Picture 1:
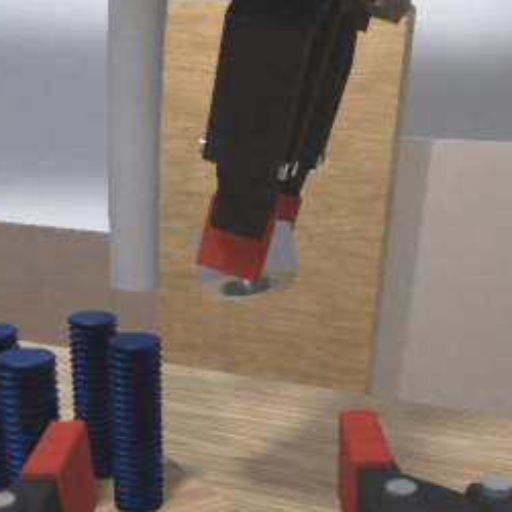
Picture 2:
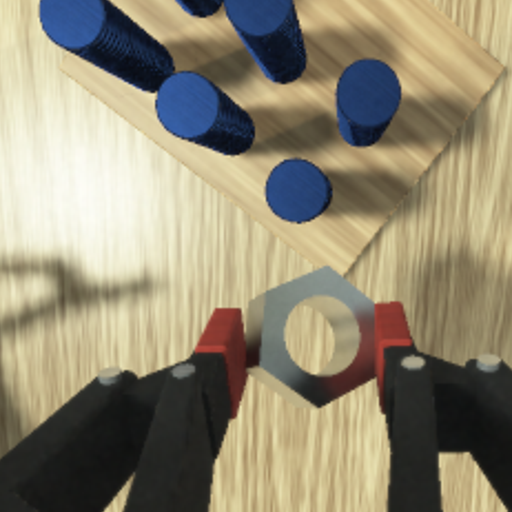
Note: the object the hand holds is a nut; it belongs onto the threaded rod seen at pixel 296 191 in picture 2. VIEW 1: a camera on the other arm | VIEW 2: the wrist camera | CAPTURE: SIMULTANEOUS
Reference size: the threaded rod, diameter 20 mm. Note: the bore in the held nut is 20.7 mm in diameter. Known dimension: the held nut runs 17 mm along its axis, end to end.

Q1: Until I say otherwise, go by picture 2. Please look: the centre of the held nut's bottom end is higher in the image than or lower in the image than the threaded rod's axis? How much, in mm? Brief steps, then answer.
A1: Leading end at (300, 341), threaded rod at (296, 191)
Gap along the axis ≈ 22.9 mm
Pushed straight on, it lands at (306, 323)
Its miss has a component of 132.4 px down in the image
Scale that way ≈ 3.19 px/mm
Offset = 132.4 / 3.19 = 41.5 mm
Answer: Lower, 41.5 mm

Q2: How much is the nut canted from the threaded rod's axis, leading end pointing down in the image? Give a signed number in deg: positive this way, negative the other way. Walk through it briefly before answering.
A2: Leading end at (300, 341)
10 mm back along its center line: (313, 338)
If it were straight, that would be at (297, 350)
The difference has a component of 11.5 px up in the image
At about 3.65 px/mm, that's 11.5 / 3.65 = 3.2 mm
Its rear end leans asin(3.2 / 10) = 19° that way, so its leading end points down in the image
Answer: +19

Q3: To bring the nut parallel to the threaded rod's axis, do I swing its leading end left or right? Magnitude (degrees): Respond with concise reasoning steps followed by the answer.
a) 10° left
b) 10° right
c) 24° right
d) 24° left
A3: Leading end at (300, 341)
10 mm back along its center line: (313, 338)
If it were straight, that would be at (297, 350)
The difference has a component of 15.4 px right
At about 3.77 px/mm, that's 15.4 / 3.77 = 4.1 mm
Its rear end leans asin(4.1 / 10) = 24° that way, so its leading end points left
Answer: c
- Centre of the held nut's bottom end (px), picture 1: (248, 286)
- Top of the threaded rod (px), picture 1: (134, 339)
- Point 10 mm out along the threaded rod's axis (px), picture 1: (134, 312)
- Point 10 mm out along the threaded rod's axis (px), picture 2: (293, 190)
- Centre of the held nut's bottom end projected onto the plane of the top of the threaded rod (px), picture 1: (246, 350)
